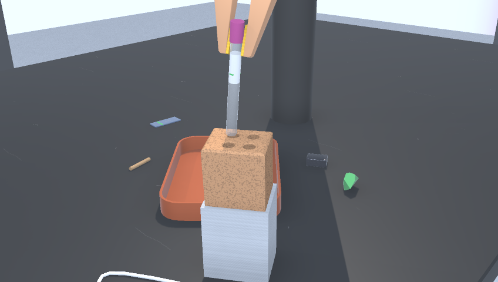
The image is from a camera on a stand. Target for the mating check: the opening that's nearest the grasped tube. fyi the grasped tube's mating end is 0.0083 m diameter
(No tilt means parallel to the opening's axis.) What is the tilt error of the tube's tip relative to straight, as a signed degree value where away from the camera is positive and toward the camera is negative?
+2.9°

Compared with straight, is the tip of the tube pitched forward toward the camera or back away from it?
The tip is pitched back away from the camera.

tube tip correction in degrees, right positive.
5.0

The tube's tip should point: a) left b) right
b

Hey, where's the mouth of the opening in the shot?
(233, 134)

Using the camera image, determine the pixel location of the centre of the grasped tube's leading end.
(231, 133)

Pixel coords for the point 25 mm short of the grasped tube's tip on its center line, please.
(232, 105)

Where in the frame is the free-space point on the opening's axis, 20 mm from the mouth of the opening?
(232, 111)

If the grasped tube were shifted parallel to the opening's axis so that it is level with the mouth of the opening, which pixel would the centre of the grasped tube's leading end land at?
(231, 136)

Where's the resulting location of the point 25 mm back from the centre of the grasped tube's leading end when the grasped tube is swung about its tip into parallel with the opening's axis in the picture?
(229, 104)

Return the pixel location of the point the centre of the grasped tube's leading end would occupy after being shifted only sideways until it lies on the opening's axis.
(233, 132)
